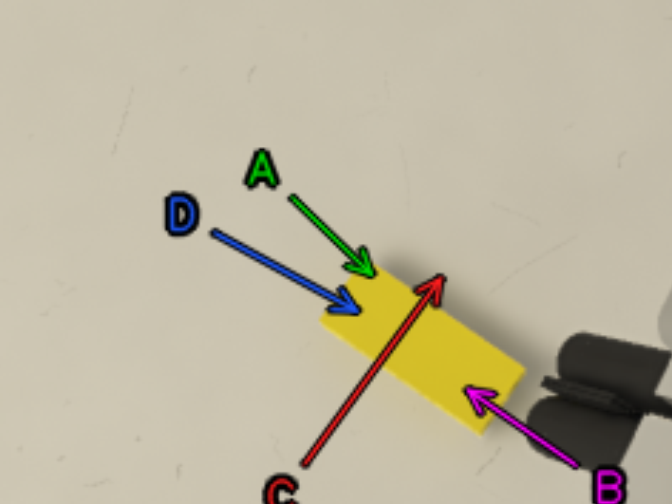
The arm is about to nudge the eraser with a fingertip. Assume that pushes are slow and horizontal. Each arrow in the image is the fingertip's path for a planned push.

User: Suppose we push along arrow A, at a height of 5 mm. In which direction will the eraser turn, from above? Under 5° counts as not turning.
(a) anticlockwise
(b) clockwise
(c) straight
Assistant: c
